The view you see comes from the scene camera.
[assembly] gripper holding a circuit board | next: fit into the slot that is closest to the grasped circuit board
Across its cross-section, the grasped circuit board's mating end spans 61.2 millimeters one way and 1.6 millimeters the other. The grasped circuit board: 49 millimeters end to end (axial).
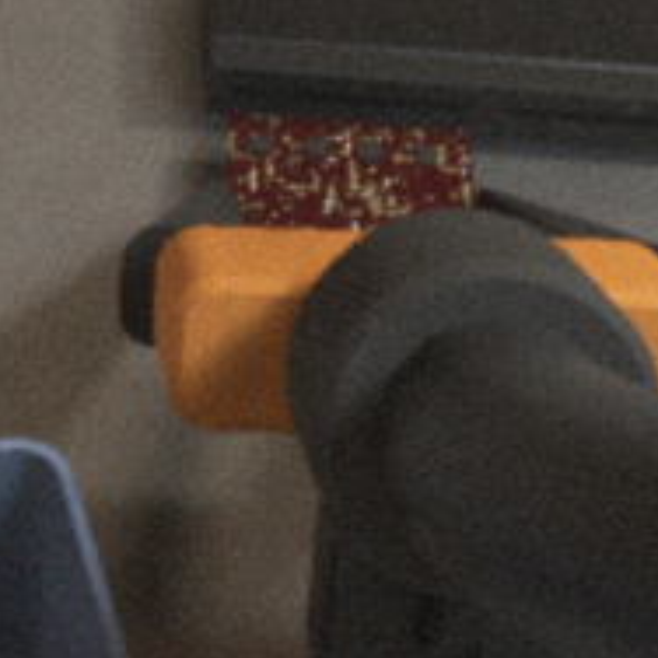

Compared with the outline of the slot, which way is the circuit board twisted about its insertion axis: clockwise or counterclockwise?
It's twisted counterclockwise.
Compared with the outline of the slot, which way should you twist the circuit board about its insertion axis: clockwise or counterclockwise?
Twist it clockwise.
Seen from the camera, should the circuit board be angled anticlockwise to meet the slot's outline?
No
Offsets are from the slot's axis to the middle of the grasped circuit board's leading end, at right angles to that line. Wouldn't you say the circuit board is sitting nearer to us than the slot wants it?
Yes
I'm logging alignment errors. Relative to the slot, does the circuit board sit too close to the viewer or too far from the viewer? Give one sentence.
It sits too close to the viewer.
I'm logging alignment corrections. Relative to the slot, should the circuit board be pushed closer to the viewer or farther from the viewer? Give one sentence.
It should be pushed farther from the viewer.
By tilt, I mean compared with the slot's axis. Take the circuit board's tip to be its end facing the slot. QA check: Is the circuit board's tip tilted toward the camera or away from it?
The tip is tilted 4° away from the camera.
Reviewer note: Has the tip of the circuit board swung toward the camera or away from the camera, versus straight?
The tip has swung 4° away from the camera.
